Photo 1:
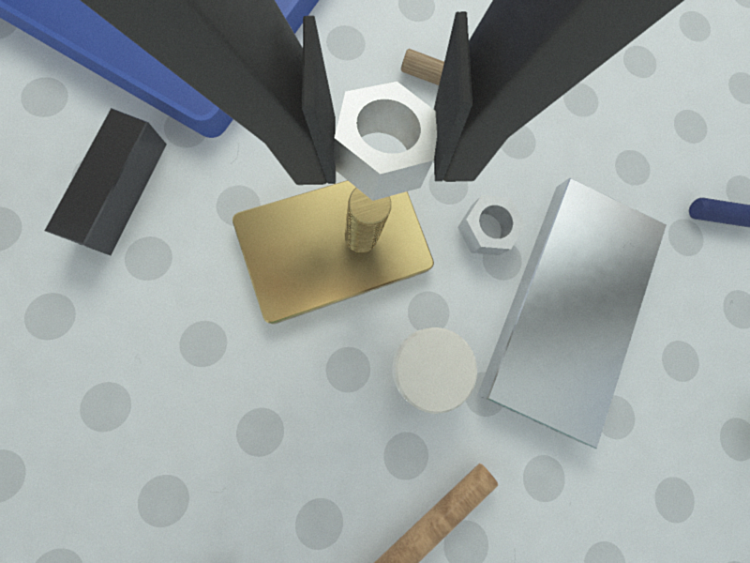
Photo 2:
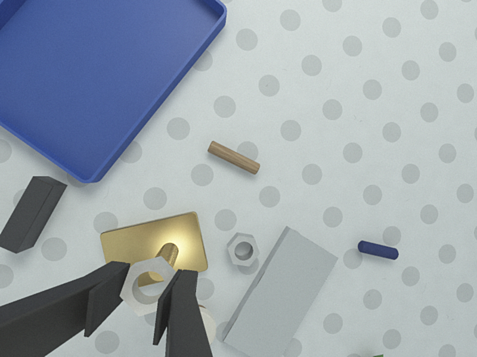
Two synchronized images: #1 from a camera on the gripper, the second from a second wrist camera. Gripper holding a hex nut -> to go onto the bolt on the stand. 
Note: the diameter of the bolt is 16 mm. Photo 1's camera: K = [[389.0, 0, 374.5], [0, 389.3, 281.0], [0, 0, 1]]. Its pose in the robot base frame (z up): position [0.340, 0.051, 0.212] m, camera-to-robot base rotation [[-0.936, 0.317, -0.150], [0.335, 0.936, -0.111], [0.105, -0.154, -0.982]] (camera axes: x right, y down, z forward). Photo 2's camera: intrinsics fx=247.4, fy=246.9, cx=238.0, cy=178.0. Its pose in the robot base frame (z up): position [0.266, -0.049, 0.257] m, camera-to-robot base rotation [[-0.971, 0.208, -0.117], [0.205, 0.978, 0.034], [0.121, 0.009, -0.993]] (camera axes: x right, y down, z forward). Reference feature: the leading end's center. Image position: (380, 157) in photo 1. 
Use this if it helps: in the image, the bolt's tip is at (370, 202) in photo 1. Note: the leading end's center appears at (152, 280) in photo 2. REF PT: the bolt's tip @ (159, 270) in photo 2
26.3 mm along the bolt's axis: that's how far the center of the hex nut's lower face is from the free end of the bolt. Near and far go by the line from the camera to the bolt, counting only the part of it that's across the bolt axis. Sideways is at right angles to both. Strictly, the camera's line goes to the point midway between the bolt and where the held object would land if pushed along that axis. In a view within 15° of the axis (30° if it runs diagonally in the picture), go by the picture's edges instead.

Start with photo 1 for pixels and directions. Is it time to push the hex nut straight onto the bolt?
No. Tilt the hex nut's rear end 9° to the near side, pivoting on its leading end. Shift the hex nut 4.2 mm to the near side. Then push it straight on.
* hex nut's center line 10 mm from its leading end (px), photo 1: (386, 134)
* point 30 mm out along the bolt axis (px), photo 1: (380, 164)
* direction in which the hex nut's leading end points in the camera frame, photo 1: [-0.14, 0.30, 0.94]
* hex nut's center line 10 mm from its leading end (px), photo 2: (149, 285)
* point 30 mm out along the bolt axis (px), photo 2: (149, 290)
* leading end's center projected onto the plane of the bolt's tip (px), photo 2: (161, 265)
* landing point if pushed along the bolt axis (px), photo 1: (372, 191)
